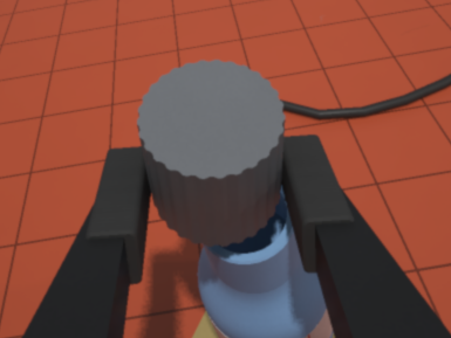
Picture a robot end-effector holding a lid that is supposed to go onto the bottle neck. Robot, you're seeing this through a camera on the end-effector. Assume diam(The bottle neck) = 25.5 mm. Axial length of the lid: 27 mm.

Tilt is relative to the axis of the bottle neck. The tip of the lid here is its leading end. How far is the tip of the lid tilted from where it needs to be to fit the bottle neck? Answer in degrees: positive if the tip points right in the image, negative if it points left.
-8°

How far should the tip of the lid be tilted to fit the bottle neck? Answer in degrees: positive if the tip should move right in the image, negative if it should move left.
+8°

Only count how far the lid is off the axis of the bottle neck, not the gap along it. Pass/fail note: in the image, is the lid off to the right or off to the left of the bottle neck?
Off to the left

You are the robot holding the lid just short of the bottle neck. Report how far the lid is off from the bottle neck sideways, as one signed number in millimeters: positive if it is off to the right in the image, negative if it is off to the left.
-4.8 mm

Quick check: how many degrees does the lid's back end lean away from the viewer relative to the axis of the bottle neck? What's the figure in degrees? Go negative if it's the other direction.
-3

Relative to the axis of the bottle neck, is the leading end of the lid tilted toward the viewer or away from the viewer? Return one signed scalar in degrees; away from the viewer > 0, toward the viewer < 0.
3

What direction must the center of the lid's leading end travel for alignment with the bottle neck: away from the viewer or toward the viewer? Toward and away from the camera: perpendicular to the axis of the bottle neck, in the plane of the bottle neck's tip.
toward

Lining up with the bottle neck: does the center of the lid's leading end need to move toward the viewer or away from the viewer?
toward

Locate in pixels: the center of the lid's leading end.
(215,183)

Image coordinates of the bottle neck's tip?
(245,212)

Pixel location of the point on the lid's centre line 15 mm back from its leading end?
(212,146)

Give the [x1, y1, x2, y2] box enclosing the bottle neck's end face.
[197, 169, 294, 261]

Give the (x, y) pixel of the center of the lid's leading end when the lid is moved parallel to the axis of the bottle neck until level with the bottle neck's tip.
(222,205)

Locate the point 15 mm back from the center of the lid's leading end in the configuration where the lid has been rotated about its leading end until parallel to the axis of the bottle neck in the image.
(203,146)

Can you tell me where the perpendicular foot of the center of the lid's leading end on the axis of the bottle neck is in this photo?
(238,190)
